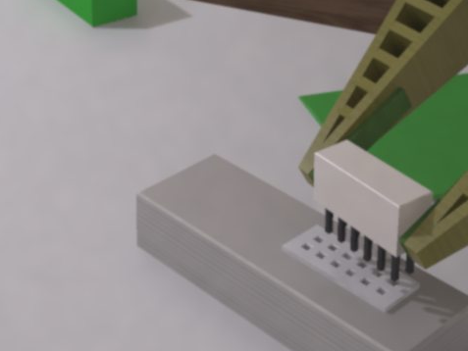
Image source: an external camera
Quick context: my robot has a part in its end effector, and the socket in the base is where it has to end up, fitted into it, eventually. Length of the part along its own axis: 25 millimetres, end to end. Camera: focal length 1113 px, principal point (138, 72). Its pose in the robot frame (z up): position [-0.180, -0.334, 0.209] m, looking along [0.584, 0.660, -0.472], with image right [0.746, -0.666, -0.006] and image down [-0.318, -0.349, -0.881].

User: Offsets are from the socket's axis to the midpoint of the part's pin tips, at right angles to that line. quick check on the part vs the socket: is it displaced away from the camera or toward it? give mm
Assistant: toward the camera, 3 mm
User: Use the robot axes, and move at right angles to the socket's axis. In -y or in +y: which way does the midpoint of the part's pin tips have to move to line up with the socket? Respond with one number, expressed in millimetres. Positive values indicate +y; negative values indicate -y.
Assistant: +5
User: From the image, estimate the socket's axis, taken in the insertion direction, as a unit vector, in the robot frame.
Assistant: [0.00, 0.00, -1.00]
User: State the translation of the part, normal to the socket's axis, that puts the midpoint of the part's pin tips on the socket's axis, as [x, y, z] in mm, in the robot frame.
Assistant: [-0.1, 5.4, 0.0]
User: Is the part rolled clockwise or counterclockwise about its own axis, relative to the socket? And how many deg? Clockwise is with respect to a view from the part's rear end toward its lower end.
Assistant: clockwise, 10°
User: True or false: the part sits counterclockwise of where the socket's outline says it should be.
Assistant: False.
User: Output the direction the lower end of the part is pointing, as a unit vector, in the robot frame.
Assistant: [0.03, -0.05, -1.00]
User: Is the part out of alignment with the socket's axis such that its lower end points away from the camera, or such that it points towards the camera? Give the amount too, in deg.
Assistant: 0°
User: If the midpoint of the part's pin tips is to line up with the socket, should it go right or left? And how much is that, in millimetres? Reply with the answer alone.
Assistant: left, 4 mm
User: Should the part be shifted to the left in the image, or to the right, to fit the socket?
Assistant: It should be shifted to the left.
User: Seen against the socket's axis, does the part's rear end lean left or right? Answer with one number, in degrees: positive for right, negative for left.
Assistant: -3
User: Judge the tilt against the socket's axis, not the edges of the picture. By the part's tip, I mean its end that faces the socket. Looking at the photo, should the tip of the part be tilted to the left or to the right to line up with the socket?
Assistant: To the left.
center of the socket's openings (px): (349, 264)
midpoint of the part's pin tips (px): (368, 251)
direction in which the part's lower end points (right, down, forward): [0.06, 0.89, 0.46]
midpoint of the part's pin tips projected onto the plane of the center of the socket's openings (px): (365, 273)
